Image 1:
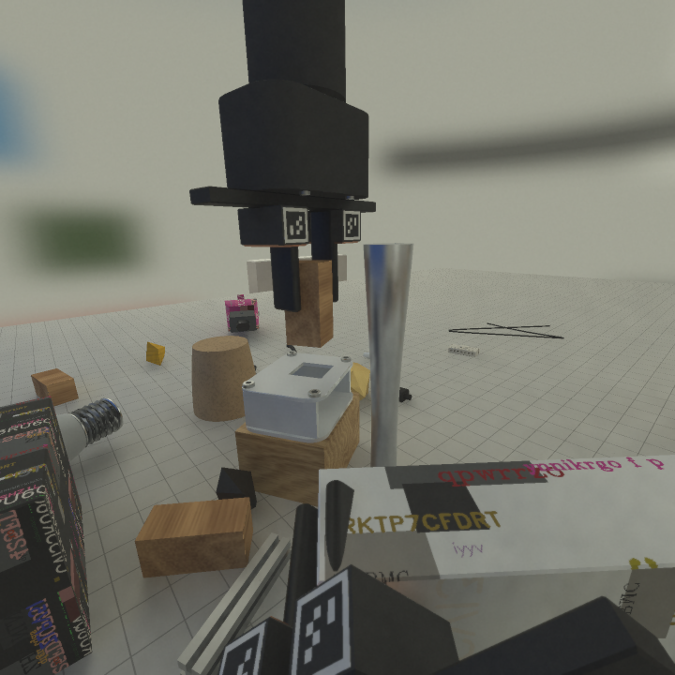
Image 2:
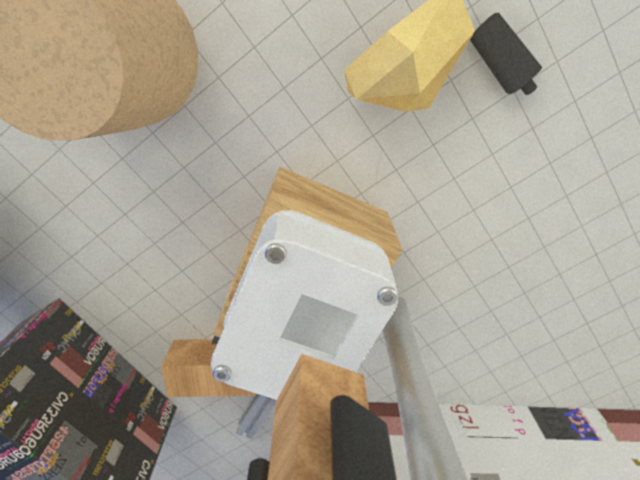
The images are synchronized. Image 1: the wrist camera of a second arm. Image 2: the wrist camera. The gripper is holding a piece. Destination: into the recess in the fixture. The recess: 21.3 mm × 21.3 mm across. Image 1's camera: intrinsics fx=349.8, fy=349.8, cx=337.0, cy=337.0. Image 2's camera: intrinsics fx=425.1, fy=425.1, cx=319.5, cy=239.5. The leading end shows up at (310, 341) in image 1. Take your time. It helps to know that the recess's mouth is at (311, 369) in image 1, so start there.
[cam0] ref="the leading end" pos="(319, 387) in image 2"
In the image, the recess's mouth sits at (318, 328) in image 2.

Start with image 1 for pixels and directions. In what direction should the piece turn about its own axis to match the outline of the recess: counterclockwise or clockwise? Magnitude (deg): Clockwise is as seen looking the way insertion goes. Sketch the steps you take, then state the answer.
Across its leading end, its midline runs from (294, 339) to (327, 342)
Matched to the recess, that would run from (294, 339) to (327, 342)
So it's rolled about 0°
So: 0 degrees

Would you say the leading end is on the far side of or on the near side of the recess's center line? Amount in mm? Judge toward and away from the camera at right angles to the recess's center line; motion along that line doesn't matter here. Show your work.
Image 1: leading end at (310, 341), recess at (311, 369)
Image 2: leading end at (319, 387), recess at (318, 328)
Let g be the gap along the axis, d the offset away from image 1's camera, and s the offset to the right in image 1
s ≈ 0.3 mm
In image 1 it looks 16.6 mm out along the axis: 0.93 g + 0.37 d = 16.6
In image 2 it looks 17.8 mm out along the axis: 0.61 g - 0.79 d = 17.8
Solving: g = 20.5 mm, d = -6.7 mm
So: near side, 6.7 mm

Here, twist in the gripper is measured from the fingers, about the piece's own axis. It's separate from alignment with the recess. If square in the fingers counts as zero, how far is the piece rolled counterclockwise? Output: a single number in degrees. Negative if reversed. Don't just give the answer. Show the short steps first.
Across its leading end, its midline runs from (294, 339) to (327, 342)
Square in the fingers, that would run from (298, 338) to (324, 344)
So it's rolled about 19° counterclockwise
So: 19
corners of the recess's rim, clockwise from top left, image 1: (288, 374), (302, 362), (333, 365), (321, 378)
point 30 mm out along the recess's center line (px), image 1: (309, 322)
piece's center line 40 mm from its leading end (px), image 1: (307, 271)
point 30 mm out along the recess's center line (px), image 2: (318, 394)
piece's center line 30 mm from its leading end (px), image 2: (319, 479)
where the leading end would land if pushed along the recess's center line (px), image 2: (319, 343)
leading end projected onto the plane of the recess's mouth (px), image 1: (312, 374)
